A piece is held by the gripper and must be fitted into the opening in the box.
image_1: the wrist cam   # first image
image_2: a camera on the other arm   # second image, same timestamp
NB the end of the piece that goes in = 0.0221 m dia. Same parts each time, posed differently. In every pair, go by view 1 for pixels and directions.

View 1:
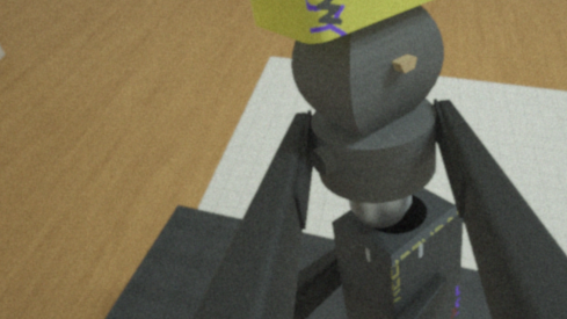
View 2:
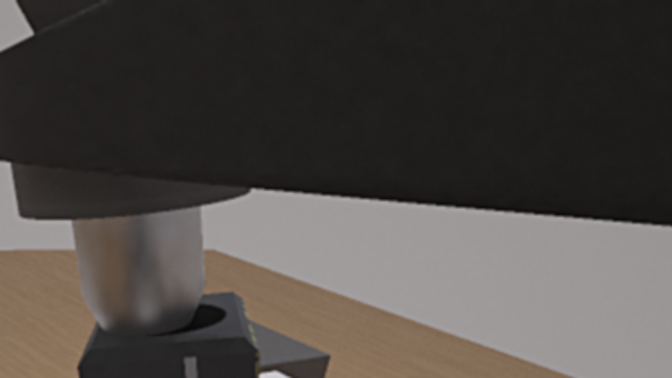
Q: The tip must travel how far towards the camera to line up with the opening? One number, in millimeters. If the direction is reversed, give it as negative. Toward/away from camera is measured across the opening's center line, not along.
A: 0.0

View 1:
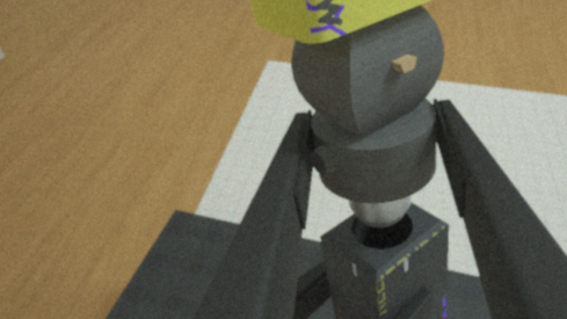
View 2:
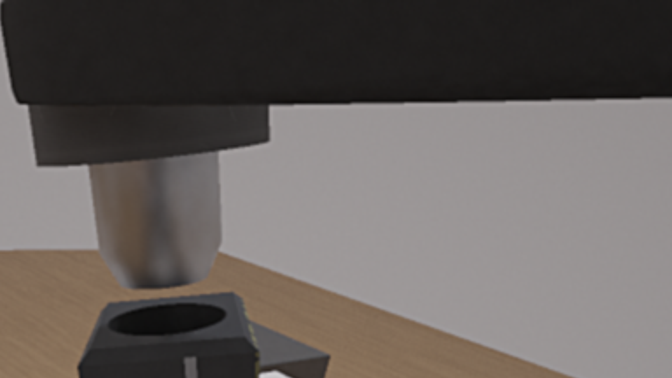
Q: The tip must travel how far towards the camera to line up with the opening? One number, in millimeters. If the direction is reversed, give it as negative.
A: 0.0

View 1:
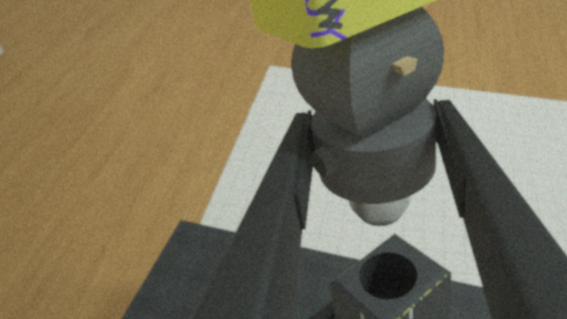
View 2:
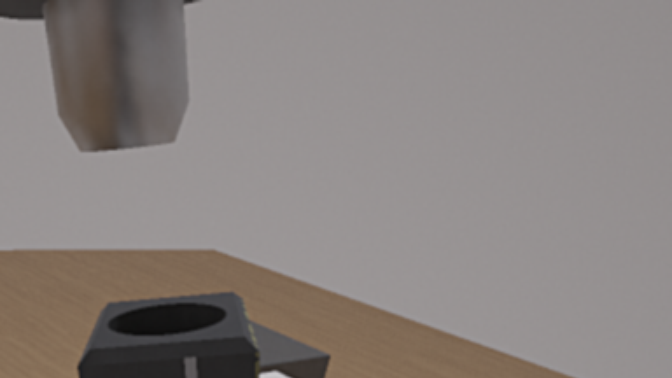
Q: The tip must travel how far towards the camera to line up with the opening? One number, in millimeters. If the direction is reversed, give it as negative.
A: 5.1

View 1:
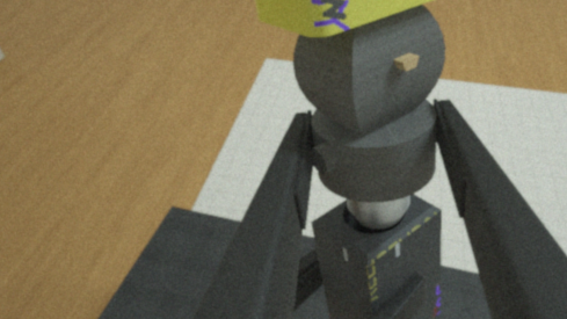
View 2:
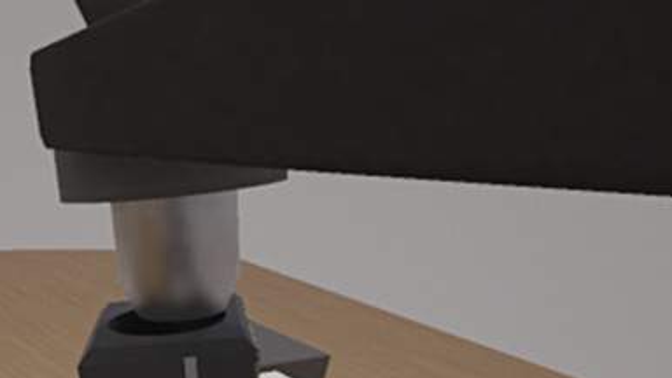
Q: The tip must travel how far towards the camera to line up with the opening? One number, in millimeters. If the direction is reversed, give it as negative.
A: -2.3
